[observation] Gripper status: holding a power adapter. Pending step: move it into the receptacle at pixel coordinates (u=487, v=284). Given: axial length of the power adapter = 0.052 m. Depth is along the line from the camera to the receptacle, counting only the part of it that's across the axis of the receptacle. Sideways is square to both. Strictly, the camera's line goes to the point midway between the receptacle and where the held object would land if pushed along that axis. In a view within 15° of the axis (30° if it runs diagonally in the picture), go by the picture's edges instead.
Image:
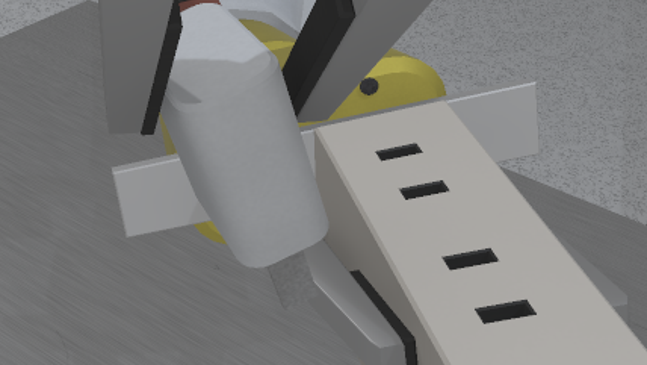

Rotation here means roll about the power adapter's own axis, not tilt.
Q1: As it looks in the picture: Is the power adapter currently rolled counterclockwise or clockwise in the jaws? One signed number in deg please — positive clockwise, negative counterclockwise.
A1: -10

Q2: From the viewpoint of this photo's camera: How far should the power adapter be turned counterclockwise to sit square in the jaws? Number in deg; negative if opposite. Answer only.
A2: -10

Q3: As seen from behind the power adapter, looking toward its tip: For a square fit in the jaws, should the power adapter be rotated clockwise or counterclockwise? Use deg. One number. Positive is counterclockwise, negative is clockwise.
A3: -10

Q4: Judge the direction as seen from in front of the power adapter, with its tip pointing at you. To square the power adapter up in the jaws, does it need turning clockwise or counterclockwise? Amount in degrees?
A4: 10° counterclockwise
